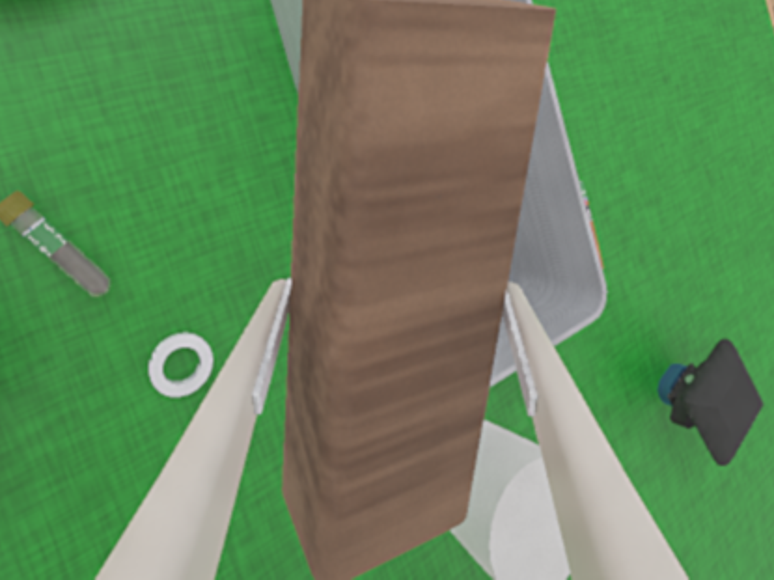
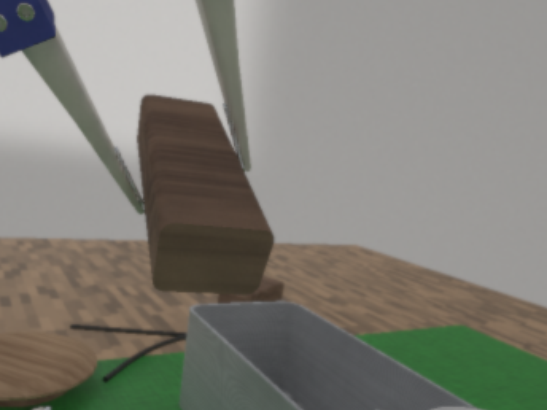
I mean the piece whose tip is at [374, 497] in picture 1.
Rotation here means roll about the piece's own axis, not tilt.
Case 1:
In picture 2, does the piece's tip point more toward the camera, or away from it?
Toward

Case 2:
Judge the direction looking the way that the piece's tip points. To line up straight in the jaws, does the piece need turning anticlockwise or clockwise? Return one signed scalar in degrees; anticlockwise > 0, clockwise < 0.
-28.5
